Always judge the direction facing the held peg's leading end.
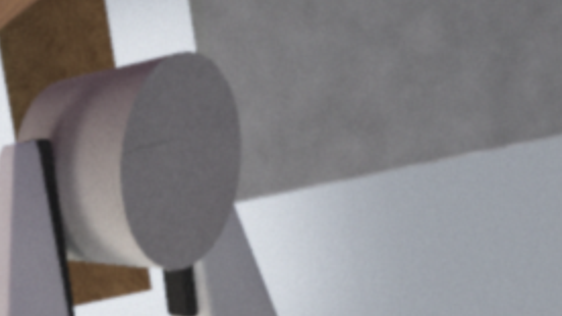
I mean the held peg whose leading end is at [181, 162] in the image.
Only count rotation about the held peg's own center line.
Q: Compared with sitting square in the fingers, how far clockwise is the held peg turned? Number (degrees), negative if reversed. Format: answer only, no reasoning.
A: +13
